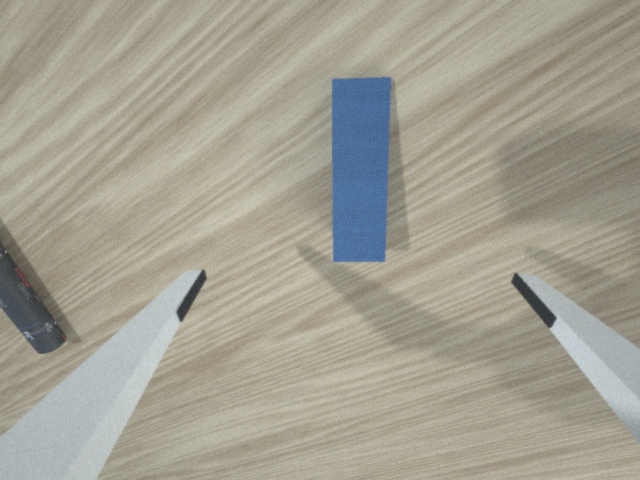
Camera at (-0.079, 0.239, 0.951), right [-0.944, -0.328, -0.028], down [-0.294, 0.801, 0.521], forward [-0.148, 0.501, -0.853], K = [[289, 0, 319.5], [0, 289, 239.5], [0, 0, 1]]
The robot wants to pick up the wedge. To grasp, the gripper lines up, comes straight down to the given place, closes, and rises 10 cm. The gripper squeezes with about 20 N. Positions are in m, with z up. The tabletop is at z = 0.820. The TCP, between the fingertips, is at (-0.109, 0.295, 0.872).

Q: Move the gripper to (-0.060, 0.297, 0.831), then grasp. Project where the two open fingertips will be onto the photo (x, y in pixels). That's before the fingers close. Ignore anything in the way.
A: (128, 190) and (362, 191)

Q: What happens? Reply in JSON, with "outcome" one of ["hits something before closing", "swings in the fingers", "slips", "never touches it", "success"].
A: {"outcome": "hits something before closing"}

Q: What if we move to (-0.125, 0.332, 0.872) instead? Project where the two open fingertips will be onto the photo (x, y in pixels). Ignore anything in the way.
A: (230, 349) and (483, 354)

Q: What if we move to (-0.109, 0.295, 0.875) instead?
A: (203, 278) and (516, 282)

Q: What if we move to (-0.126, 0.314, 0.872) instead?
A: (241, 322) and (514, 327)

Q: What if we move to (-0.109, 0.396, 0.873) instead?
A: (179, 419) and (382, 425)

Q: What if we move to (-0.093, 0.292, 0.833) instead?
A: (202, 206) and (437, 208)

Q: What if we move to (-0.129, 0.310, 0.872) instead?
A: (253, 316) and (531, 321)
